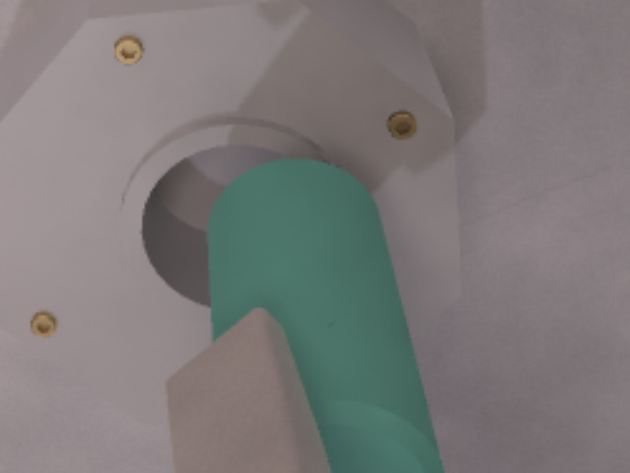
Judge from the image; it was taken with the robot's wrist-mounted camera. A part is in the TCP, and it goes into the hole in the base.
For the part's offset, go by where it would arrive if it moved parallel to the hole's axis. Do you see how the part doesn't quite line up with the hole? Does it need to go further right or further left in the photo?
It needs to go further left.

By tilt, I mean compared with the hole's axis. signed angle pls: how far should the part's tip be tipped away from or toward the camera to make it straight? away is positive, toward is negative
+3.0°

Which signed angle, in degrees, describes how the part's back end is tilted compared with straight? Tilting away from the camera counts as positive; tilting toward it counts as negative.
+3.0°

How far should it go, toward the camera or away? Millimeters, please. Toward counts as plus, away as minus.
-7.6 mm
